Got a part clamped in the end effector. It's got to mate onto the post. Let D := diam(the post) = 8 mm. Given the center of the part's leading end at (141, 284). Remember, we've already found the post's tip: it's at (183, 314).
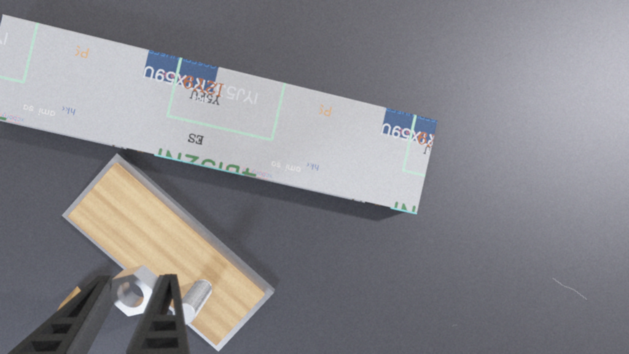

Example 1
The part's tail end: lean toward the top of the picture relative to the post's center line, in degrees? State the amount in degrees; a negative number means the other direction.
-8.5
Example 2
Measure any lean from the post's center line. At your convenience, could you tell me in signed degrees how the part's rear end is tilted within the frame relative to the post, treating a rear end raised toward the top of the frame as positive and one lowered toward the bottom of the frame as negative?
-8.5°
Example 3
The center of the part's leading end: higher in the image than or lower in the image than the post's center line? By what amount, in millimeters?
14 mm higher
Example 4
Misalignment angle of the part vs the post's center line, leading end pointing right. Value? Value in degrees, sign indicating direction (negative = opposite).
+7.8
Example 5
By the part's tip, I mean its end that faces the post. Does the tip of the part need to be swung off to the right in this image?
No.
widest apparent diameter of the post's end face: 22 px
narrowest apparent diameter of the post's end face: 21 px
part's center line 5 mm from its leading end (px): (133, 292)
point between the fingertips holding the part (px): (139, 282)
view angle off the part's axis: 38.9 degrees
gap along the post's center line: 11 mm
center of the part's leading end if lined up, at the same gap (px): (173, 328)
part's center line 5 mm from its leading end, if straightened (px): (135, 290)
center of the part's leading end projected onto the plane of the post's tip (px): (154, 273)
